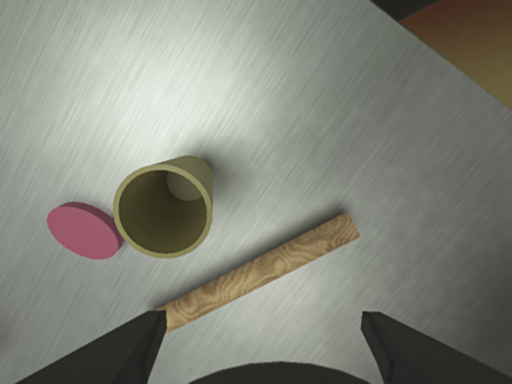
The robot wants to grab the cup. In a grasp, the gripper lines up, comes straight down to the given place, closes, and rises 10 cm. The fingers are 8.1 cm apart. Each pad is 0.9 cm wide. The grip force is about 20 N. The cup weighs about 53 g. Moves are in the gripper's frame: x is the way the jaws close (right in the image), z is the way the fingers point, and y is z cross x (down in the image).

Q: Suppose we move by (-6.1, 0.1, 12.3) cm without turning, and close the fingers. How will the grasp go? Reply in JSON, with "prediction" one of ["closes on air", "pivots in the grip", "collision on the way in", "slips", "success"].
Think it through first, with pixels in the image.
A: Open fingertips: (124, 219) and (231, 220)
Their height above the table: 5.8 cm
Way in: clear.
The fingers overlap it by 3.7 cm from their tips.
Width at the pads: 5.7 cm
Once gripped, the pads press on it about 10° from head-on.
Weight: about 53 g
Center of mass: (178, 193), 1.8 cm horizontally from the middle of where it's gripped
The pads can hold that.
Answer: {"prediction": "success"}
